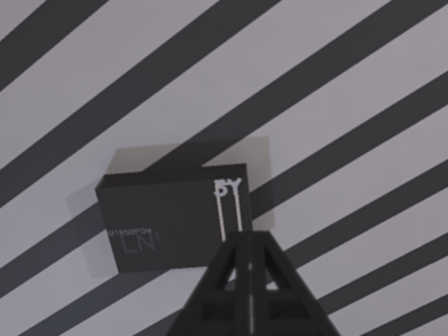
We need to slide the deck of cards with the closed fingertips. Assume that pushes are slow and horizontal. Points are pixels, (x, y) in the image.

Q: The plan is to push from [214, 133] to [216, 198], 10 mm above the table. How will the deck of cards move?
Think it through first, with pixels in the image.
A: In the image, it goes mostly down.
The center of mass is at [180, 219].
The push's line passes right of the center of mass.
Pushing down, right of the center of mass, turns it clockwise.
Answer: It slides, and turns clockwise by about 15° (seen from above).
